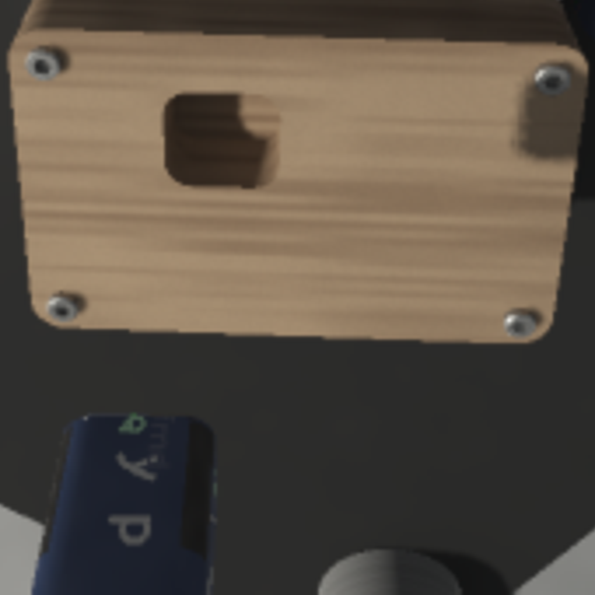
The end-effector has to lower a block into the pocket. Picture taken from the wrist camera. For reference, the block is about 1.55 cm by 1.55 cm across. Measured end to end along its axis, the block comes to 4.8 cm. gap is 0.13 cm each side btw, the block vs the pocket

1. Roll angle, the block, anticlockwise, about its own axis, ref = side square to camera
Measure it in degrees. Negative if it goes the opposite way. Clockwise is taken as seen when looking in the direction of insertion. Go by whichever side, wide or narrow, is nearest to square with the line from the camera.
8

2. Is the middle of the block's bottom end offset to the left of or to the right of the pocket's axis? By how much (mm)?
4.5 mm left

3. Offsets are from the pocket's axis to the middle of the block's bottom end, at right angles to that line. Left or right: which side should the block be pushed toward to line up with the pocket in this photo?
right

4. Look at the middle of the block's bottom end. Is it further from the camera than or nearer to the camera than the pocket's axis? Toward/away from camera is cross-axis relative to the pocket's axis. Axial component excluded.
Nearer

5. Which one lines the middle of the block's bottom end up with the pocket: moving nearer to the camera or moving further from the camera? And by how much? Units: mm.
2.6 mm further
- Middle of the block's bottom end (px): (142, 462)
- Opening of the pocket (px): (222, 141)
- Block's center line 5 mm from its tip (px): (136, 514)
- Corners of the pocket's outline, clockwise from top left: (162, 91), (281, 94), (279, 189), (165, 185)
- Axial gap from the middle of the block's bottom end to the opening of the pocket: 50.6 mm
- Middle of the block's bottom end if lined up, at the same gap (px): (182, 484)
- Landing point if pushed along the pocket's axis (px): (195, 123)
